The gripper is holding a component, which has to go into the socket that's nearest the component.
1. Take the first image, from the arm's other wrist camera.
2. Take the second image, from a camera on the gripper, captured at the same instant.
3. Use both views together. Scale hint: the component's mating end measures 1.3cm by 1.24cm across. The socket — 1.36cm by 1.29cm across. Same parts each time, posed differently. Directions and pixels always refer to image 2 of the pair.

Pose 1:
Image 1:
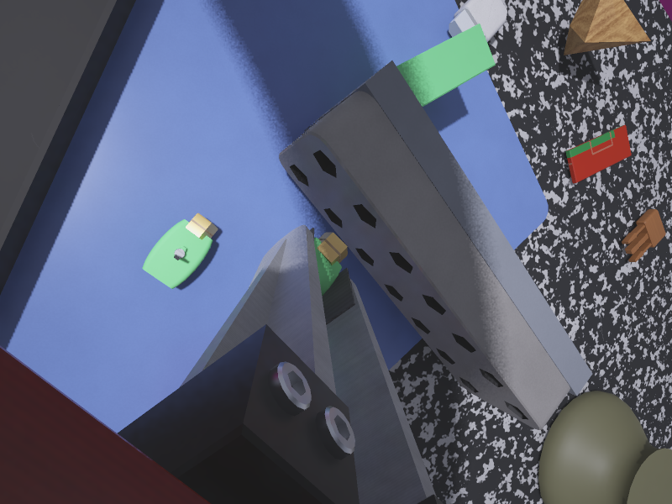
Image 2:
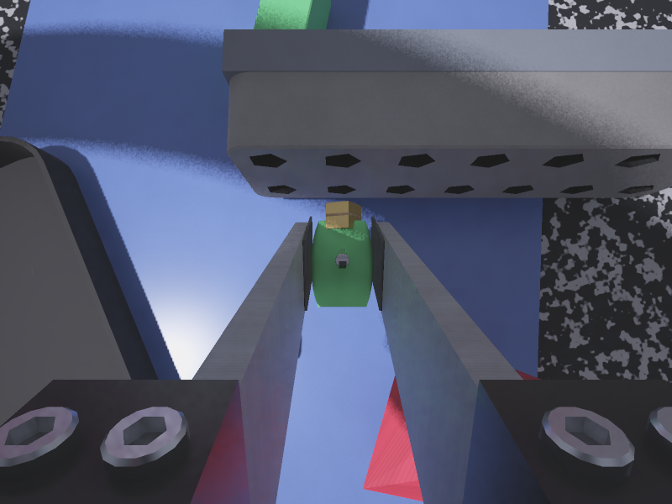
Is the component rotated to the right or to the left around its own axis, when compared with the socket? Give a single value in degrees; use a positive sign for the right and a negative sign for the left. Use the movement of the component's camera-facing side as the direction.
0

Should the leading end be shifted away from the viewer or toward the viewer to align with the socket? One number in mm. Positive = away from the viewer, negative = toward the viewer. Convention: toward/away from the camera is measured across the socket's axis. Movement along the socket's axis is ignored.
0.0

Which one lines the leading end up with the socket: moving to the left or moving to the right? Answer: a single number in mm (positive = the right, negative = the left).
0.0

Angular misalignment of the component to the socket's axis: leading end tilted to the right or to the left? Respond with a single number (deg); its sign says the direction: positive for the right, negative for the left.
0

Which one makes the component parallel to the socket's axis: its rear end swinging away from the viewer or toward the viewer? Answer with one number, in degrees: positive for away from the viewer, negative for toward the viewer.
0

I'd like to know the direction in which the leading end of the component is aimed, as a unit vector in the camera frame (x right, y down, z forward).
[0.00, -0.99, 0.13]

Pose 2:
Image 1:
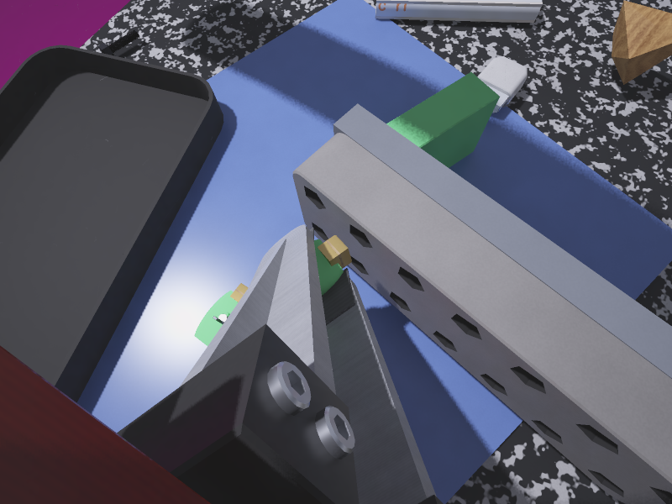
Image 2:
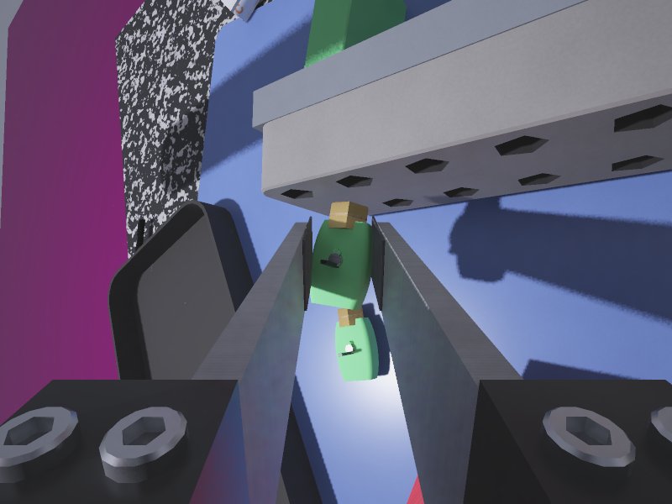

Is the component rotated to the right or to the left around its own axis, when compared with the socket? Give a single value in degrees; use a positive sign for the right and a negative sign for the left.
+12

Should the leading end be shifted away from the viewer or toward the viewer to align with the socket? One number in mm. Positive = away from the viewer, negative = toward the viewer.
-0.5

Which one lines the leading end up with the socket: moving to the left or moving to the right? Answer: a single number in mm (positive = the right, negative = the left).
+1.8

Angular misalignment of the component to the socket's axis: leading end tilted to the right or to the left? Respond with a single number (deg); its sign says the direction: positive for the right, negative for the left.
+9

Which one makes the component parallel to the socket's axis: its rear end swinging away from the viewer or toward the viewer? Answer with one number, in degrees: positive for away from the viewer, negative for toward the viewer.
-1

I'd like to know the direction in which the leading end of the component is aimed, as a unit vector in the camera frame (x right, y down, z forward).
[0.15, -0.98, 0.11]

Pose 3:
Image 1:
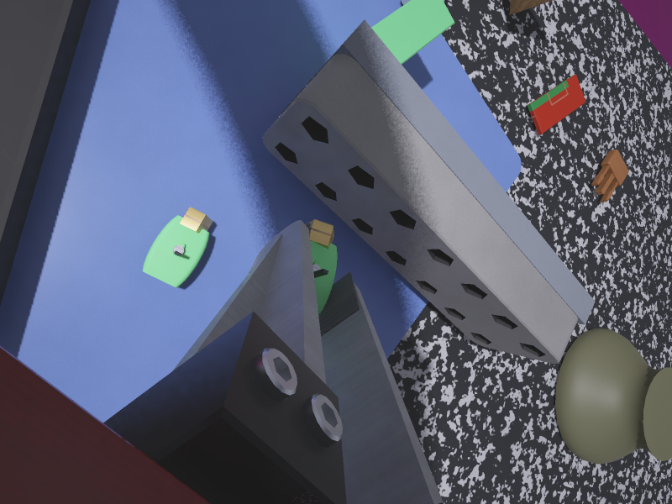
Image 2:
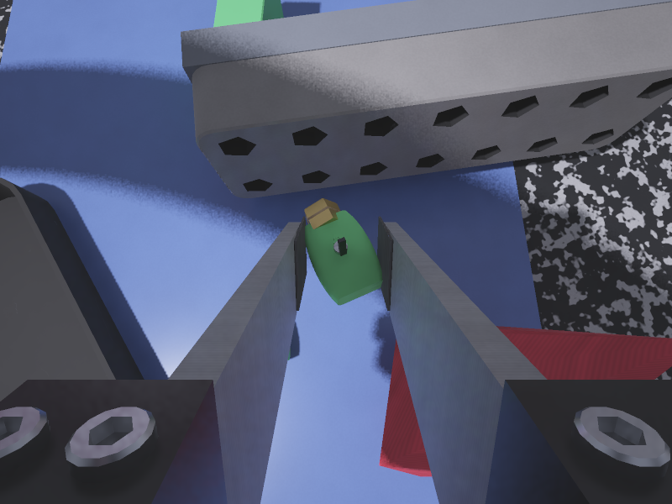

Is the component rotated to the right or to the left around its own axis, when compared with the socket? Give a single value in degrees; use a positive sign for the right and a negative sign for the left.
0

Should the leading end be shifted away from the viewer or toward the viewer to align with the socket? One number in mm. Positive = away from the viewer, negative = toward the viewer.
-4.7

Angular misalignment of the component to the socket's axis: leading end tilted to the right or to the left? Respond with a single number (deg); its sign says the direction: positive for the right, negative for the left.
-15

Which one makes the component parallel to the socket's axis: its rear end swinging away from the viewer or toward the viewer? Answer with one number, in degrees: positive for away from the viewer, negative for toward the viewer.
+12

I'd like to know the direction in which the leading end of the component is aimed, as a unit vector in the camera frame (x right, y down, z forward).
[-0.40, -0.82, 0.41]

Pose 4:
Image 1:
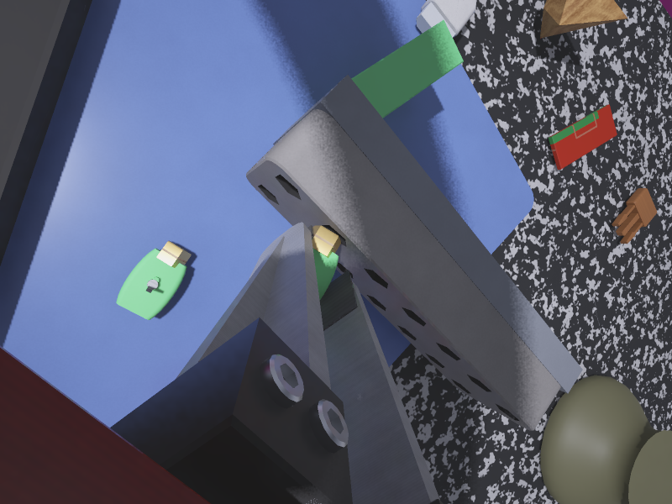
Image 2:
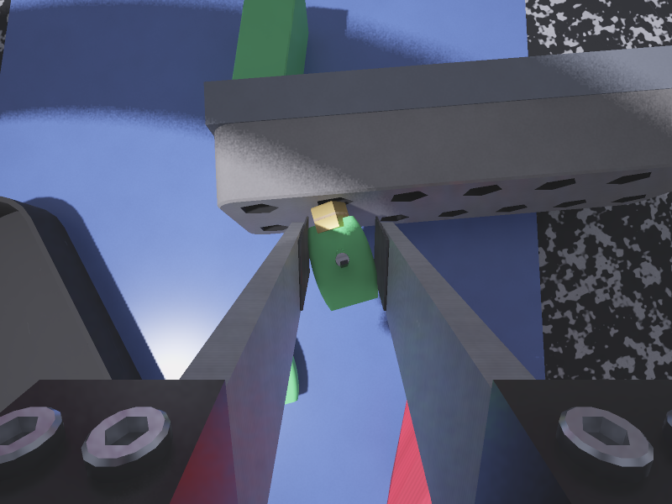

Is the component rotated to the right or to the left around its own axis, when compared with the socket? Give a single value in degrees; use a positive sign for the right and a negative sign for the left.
0

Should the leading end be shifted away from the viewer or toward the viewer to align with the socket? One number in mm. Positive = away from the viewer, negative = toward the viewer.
+0.8

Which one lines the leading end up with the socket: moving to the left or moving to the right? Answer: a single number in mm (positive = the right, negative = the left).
+2.9

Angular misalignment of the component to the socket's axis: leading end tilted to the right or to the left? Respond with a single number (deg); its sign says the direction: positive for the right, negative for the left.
-11

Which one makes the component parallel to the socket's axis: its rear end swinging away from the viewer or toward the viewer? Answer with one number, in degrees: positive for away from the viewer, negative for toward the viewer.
0

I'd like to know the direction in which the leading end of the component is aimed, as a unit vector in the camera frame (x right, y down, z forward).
[-0.27, -0.95, 0.13]
